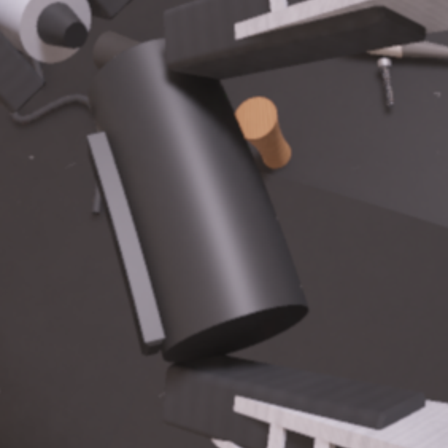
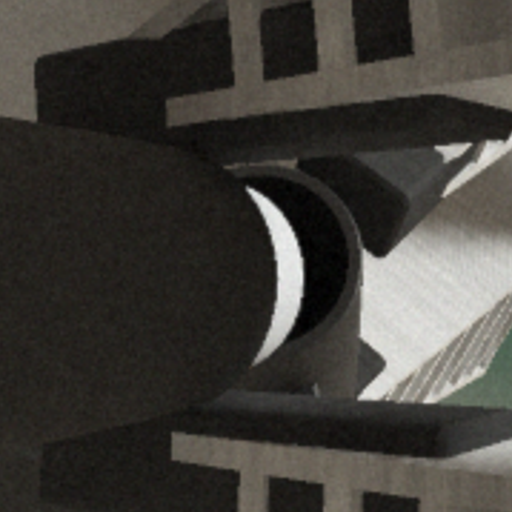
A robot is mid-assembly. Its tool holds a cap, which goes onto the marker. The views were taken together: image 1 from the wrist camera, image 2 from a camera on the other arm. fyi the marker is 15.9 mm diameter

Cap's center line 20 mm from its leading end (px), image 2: (267, 343)
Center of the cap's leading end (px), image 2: (258, 258)
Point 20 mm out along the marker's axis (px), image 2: (321, 274)
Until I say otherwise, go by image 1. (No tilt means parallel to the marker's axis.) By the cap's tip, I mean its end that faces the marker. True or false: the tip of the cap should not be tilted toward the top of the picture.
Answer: True
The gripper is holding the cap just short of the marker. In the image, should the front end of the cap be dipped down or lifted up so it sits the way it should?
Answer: down
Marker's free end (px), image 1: (76, 35)
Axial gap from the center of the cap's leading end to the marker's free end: 15.4 mm
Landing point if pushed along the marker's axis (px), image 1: (96, 48)
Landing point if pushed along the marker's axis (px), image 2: (194, 258)
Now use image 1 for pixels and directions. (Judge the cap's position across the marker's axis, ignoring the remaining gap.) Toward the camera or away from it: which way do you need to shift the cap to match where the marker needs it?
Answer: Toward
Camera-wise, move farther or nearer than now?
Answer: Nearer
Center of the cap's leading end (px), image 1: (149, 81)
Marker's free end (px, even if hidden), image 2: (247, 277)
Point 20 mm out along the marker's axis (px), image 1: (147, 78)
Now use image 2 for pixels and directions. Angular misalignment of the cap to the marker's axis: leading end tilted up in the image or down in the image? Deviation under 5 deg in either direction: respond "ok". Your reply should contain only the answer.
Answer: Up
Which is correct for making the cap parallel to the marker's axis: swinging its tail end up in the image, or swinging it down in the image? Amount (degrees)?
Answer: 26 deg up
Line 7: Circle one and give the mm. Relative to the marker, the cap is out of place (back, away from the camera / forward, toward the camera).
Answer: Back, away from the camera, 4.8 mm
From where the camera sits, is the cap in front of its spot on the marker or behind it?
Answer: behind
